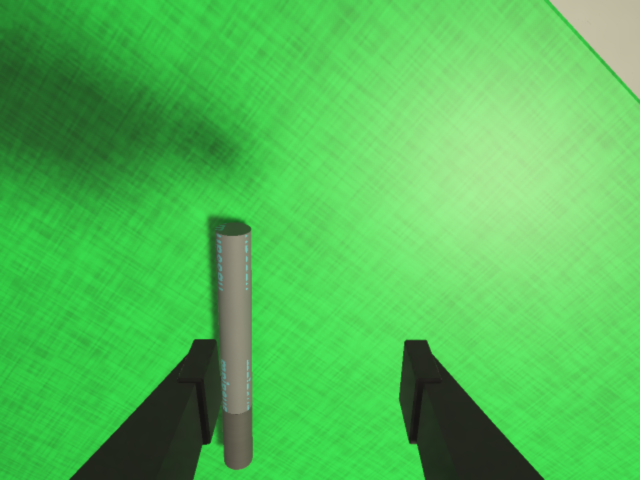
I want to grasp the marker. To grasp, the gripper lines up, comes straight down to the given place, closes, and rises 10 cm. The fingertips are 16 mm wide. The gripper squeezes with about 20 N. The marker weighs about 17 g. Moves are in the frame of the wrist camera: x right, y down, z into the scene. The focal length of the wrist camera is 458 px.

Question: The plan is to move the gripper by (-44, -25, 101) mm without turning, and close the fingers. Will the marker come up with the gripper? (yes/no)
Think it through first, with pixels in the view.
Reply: Open fingertips: (173, 255) and (269, 255)
Their height above the table: 3 mm
Way in: clear.
The fingers overlap it by 13 mm from their tips.
Width at the pads: 15 mm
Once gripped, the pads press on it head-on.
Weight: about 17 g
Center of mass: (236, 357), 55 mm horizontally from the middle of where it's gripped
The pads can hold that.
Answer: yes

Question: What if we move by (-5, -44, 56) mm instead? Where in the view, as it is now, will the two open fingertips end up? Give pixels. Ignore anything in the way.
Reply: (240, 208) and (361, 209)

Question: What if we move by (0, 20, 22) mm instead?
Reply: (237, 415) and (388, 415)

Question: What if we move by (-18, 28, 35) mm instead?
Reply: (187, 426) and (325, 426)
